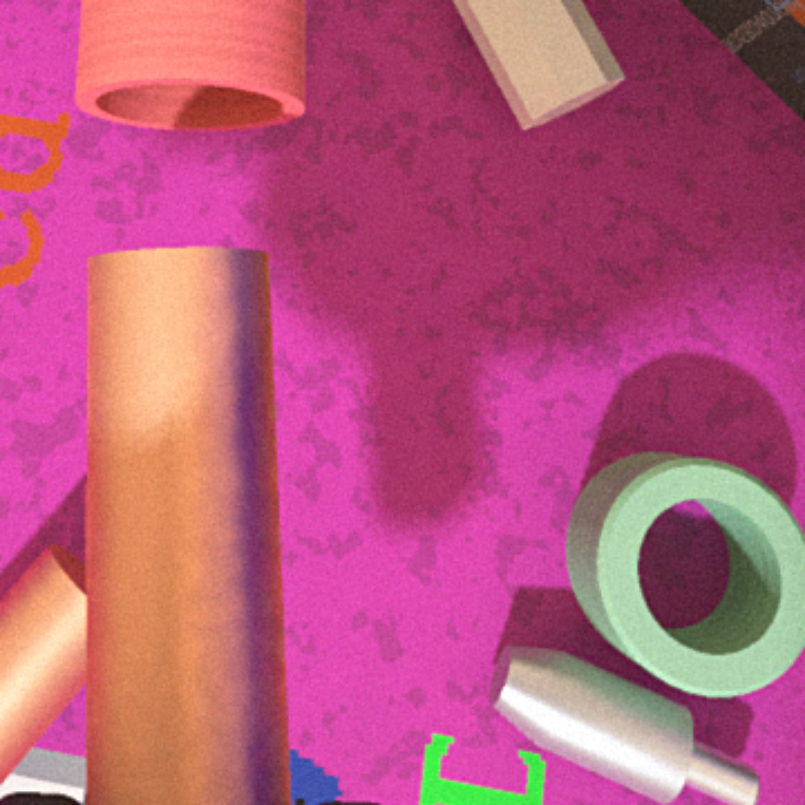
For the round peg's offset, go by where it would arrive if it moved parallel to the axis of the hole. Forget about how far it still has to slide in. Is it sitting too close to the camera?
Yes
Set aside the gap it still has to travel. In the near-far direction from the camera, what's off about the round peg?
It's too near the camera.
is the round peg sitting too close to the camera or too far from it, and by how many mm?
too close to the camera, 7.5 mm
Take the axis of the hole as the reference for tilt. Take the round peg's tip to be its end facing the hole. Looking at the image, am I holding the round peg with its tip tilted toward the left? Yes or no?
Yes
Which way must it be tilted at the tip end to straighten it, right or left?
right
